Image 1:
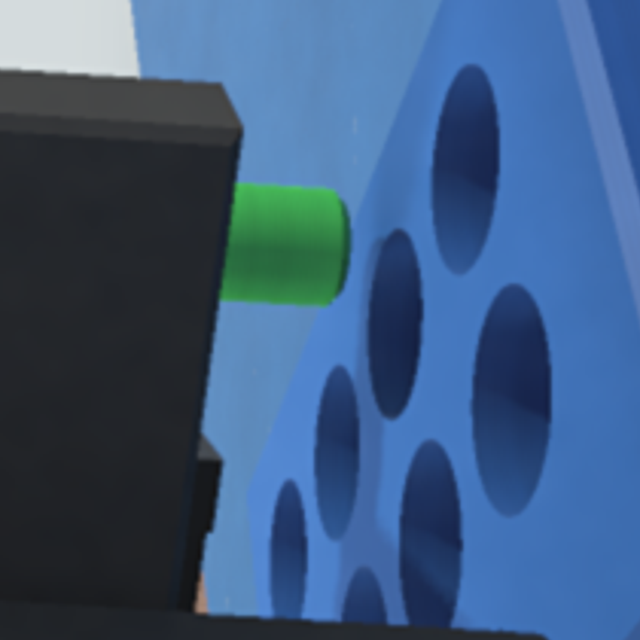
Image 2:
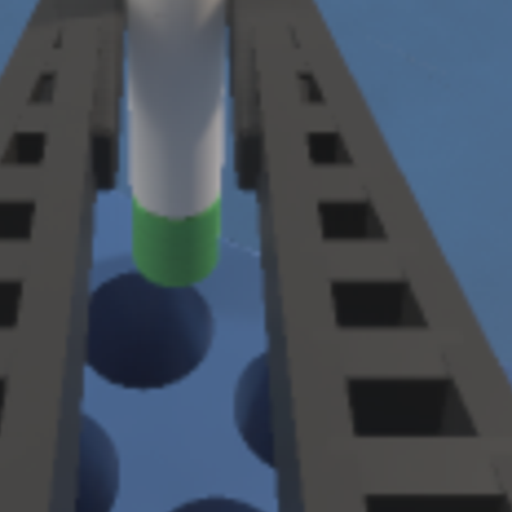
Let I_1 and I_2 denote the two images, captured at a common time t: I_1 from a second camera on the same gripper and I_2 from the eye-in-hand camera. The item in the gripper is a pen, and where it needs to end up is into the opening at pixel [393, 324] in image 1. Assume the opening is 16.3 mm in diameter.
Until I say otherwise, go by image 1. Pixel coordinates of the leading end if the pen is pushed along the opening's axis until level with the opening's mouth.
(381, 251)

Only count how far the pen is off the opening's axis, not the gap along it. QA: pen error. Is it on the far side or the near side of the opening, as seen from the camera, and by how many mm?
Far side, 5.0 mm

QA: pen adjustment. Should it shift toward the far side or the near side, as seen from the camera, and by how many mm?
Near side, 5.0 mm

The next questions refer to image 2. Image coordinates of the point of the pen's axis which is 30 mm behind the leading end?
(176, 68)

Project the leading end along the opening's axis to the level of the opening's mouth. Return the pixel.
(176, 277)

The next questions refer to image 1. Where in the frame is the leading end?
(338, 248)

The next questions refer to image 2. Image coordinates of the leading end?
(176, 256)

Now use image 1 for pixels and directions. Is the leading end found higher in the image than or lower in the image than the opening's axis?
higher

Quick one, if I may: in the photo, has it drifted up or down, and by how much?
Up, 6.2 mm

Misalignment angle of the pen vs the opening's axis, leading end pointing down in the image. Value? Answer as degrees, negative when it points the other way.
-0.1

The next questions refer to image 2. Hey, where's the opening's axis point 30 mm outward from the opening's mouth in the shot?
(140, 140)

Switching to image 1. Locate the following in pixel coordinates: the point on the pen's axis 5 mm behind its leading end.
(281, 245)

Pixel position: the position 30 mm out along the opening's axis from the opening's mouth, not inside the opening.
(40, 302)

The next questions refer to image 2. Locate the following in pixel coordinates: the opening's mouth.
(144, 326)
